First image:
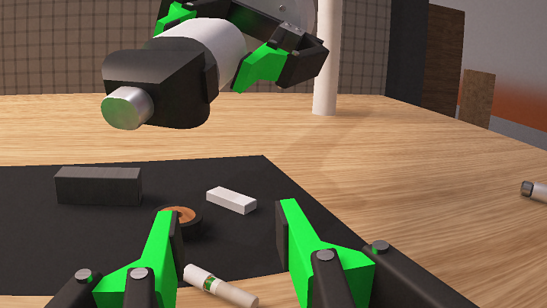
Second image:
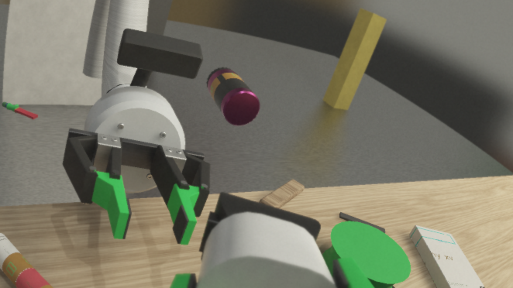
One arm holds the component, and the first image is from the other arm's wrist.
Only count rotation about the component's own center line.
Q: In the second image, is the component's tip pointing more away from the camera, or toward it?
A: Away

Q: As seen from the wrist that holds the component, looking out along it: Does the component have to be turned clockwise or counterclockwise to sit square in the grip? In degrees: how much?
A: 23 degrees counterclockwise

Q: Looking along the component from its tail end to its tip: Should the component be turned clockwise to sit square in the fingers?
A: No
